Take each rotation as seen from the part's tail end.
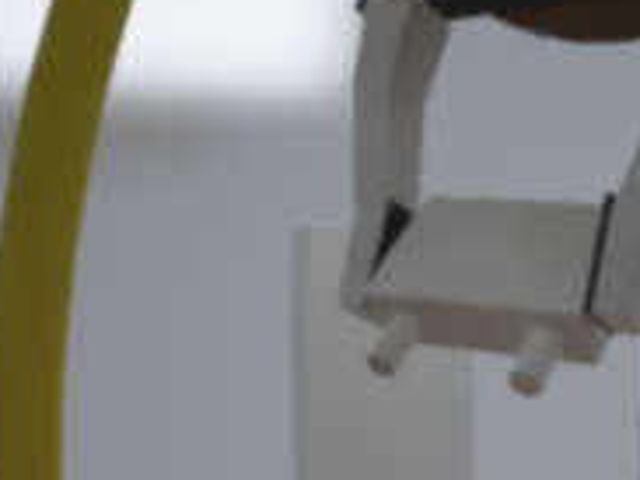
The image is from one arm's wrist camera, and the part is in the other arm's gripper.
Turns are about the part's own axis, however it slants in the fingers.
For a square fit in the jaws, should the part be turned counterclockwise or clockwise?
Clockwise
